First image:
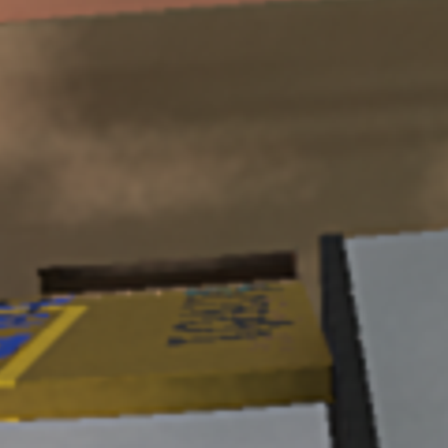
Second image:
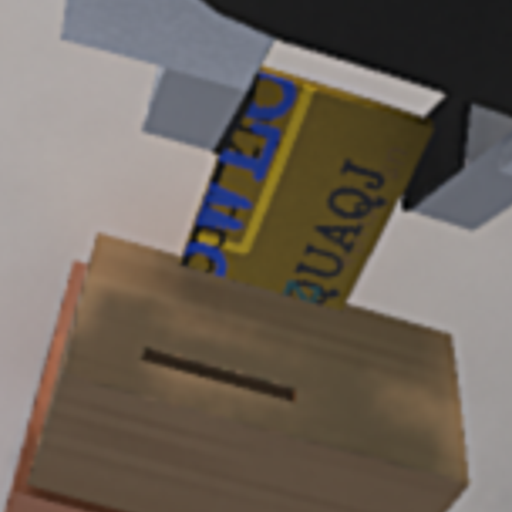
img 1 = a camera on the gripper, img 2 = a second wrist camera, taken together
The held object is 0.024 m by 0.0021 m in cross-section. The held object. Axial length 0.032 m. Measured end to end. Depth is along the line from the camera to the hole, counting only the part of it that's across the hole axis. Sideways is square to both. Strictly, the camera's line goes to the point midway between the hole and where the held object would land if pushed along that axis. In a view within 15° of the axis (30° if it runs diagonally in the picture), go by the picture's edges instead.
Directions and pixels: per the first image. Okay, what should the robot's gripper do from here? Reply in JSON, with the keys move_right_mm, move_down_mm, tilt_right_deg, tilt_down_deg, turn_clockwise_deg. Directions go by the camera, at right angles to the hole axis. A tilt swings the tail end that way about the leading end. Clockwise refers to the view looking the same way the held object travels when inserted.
{"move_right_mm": 0.0, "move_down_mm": 0.0, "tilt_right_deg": 0, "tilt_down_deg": 0, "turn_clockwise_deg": 0}

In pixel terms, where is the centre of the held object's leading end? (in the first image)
(148, 306)

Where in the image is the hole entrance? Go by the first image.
(166, 275)

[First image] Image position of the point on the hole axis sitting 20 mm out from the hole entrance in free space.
(147, 307)

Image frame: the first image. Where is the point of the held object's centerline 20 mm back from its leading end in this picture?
(118, 354)

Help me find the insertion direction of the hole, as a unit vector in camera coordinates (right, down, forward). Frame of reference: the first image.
[-0.01, 0.02, 1.00]

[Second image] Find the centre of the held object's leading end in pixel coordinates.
(262, 284)

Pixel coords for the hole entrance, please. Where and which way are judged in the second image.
(220, 374)

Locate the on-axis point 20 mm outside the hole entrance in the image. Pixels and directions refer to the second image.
(263, 280)

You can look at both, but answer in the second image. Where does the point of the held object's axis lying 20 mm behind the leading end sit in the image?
(311, 171)

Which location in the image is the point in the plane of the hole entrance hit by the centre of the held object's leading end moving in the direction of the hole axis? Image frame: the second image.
(220, 374)

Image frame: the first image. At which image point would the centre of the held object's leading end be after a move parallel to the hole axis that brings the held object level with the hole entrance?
(166, 275)
